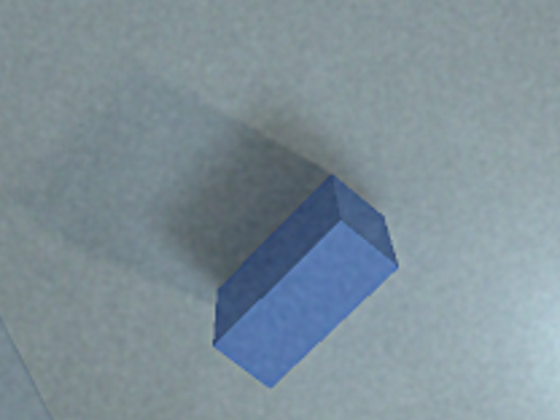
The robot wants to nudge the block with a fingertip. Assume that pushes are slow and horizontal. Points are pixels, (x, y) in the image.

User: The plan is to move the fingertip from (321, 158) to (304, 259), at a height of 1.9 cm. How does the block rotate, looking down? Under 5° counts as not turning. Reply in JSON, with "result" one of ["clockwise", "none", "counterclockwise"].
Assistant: {"result": "clockwise"}
